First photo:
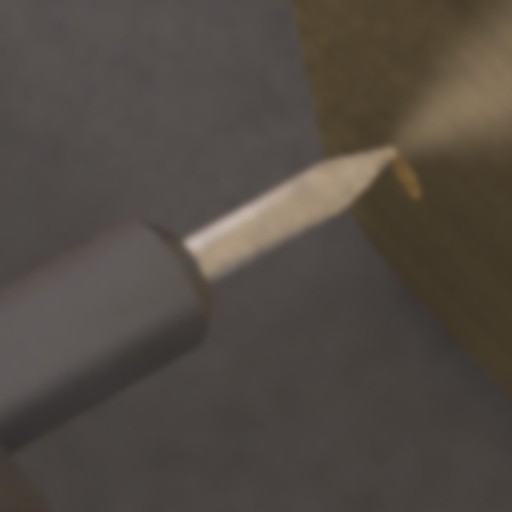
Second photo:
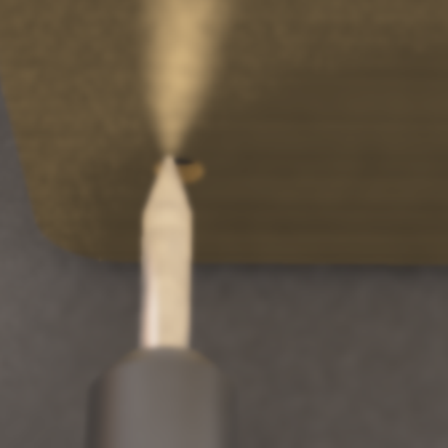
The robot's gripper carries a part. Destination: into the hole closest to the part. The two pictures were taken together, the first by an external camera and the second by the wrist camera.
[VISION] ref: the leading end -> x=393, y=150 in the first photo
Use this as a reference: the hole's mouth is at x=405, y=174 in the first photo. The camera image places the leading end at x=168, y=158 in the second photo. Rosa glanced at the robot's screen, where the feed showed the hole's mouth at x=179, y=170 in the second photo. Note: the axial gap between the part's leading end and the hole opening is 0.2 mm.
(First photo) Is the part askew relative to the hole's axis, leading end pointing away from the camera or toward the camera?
away
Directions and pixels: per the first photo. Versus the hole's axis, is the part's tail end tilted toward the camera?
yes
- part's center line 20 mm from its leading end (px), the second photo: x=162, y=392
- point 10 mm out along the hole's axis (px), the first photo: x=288, y=242
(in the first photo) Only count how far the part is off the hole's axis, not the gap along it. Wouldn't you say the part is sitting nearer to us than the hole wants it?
Yes
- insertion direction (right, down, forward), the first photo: [0.78, -0.51, 0.35]
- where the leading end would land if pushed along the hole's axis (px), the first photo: x=395, y=149
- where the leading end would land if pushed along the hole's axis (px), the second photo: x=169, y=156
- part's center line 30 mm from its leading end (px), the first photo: x=45, y=348
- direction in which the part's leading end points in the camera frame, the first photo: [0.75, -0.50, 0.43]
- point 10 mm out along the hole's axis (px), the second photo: x=171, y=282
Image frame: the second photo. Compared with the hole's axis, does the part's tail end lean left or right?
right
